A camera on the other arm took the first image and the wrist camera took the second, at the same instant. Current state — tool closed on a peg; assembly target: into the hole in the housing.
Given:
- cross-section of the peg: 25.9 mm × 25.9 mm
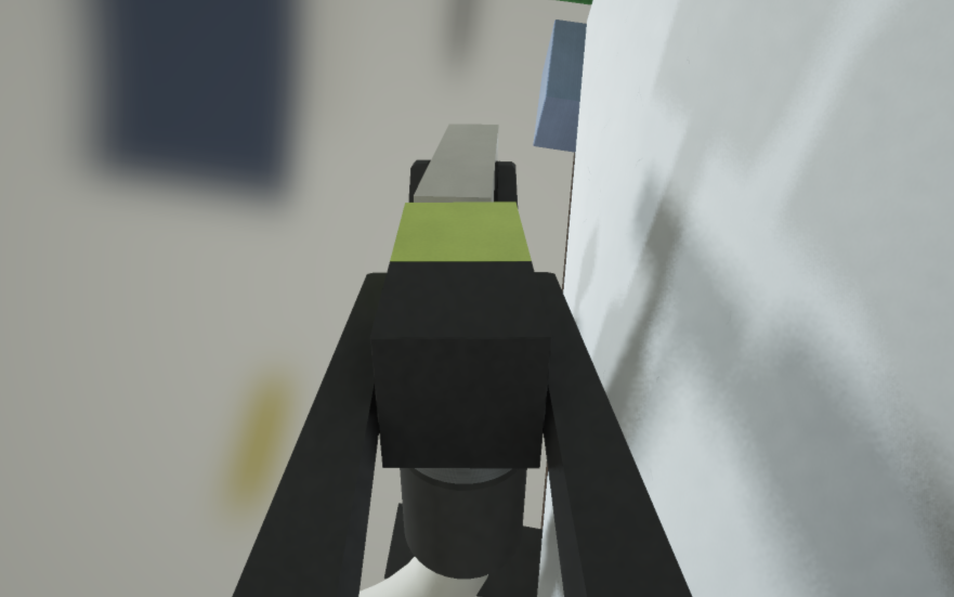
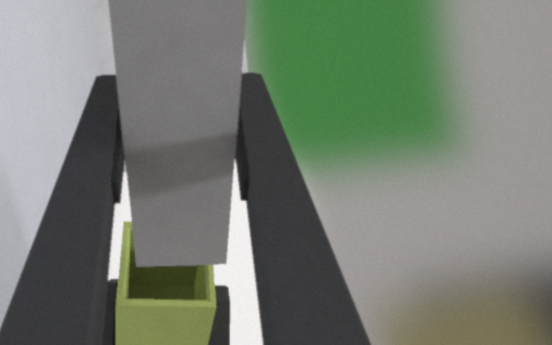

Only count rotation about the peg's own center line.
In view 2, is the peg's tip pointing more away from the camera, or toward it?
away
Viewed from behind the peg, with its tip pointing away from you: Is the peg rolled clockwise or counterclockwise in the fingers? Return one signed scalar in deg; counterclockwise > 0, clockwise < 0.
0
